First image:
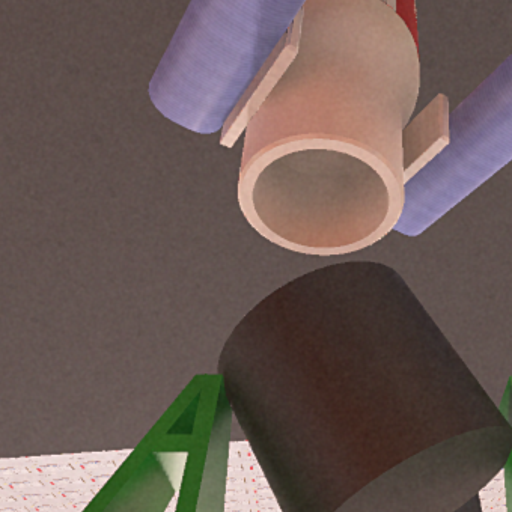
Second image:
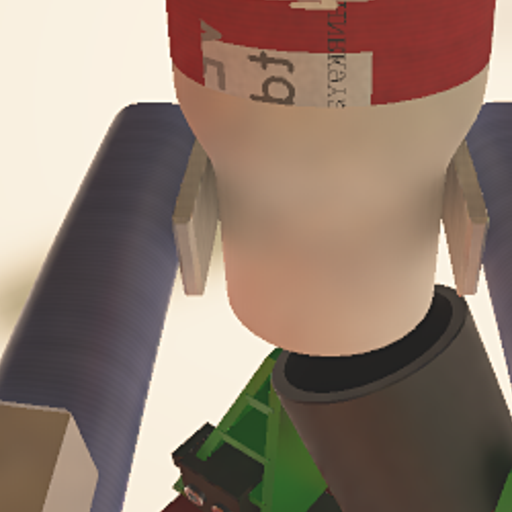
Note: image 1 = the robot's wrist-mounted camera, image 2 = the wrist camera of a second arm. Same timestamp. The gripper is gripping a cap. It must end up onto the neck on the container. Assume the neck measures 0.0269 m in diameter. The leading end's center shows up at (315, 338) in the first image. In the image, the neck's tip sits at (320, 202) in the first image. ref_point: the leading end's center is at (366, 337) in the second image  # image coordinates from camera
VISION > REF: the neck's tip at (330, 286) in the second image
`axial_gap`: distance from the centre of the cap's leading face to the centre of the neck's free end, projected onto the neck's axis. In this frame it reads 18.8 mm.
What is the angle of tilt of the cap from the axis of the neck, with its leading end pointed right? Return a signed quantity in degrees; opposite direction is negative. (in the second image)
-24

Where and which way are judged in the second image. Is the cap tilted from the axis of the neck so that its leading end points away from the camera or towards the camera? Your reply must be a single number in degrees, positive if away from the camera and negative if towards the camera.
17

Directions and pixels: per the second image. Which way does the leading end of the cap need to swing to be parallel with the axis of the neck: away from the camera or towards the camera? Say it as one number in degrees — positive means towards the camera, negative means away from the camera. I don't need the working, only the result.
17

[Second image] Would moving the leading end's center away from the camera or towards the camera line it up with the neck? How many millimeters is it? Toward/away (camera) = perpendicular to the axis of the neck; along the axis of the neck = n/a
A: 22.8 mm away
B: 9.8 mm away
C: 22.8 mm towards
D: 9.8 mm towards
D

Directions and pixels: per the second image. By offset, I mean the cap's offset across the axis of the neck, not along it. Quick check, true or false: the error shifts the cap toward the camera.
False
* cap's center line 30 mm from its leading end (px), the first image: (411, 496)
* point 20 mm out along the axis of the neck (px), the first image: (315, 301)
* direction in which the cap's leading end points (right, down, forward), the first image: [-0.46, -0.73, 0.50]
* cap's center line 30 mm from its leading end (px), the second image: (430, 472)
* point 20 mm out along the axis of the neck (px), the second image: (329, 387)
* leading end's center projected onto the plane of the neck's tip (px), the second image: (371, 242)
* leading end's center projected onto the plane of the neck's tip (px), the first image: (320, 248)

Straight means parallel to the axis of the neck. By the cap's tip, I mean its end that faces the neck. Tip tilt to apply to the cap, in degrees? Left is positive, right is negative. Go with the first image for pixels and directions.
-29°

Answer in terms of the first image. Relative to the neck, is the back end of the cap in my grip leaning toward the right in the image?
Yes

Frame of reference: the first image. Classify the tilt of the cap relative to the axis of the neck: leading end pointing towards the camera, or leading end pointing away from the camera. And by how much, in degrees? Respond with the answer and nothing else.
away, 3 degrees

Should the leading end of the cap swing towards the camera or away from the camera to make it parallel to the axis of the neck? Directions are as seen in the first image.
towards
